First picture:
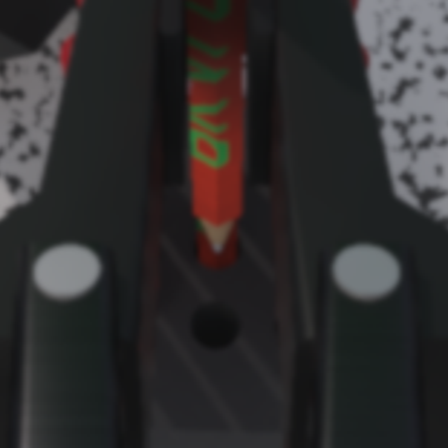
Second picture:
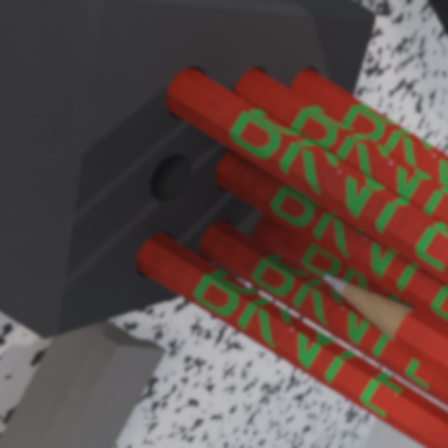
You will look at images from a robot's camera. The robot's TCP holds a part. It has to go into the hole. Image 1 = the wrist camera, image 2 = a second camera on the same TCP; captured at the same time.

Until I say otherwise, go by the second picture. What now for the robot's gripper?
It's lined up and straight, so slide it straight in.
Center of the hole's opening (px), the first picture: (215, 325)
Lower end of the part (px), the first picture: (218, 249)
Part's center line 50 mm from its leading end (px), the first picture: (217, 69)
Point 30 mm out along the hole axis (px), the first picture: (215, 248)
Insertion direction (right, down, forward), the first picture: [0.00, 0.61, 0.79]
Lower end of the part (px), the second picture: (325, 277)
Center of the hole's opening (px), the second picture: (171, 178)
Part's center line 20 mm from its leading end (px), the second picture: (430, 342)
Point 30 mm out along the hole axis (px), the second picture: (328, 276)
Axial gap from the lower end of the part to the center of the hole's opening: 3.0 cm
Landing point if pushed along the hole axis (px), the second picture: (170, 180)
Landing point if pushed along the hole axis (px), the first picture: (217, 325)
